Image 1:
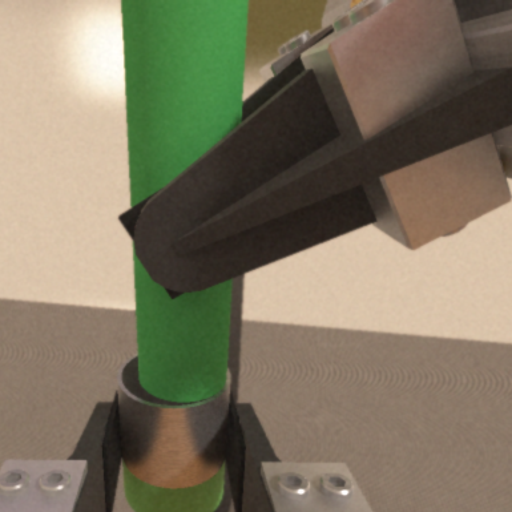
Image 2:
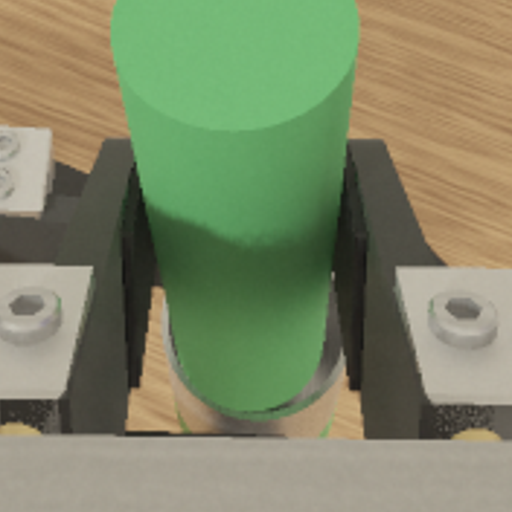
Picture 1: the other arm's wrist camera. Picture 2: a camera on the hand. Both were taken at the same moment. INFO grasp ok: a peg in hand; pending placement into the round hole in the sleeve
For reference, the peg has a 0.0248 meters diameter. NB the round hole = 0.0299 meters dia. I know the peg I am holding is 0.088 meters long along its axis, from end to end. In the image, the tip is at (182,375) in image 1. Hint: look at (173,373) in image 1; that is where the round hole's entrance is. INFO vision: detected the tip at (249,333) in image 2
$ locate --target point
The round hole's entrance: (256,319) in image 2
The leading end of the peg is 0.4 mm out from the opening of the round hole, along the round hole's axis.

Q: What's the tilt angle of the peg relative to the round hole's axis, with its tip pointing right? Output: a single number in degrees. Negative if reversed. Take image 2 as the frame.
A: 1.1
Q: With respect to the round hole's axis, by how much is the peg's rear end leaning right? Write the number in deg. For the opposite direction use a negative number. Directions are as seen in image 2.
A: -1.1
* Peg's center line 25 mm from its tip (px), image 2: (246,274)
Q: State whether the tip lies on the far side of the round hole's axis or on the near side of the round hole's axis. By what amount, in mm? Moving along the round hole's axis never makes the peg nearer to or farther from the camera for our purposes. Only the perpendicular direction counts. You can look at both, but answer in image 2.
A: Near side, 3 mm
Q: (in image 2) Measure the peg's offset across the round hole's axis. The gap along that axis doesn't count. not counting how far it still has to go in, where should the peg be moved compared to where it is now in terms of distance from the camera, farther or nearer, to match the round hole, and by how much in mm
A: farther, 3 mm
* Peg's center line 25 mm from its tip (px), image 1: (182,294)
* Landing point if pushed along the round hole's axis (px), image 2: (249,334)
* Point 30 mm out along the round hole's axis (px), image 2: (258,246)
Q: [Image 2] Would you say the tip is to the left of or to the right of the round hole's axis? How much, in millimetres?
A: Left, 1 mm
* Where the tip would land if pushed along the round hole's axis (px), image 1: (182,376)
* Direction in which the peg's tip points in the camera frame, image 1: [0.02, 0.89, 0.45]
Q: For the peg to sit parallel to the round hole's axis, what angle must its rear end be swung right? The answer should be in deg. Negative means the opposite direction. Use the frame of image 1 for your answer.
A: 0.3
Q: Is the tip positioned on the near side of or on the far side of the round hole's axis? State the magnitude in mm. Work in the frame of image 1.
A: Near side, 1 mm
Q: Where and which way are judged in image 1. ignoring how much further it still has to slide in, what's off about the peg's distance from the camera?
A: it's too close
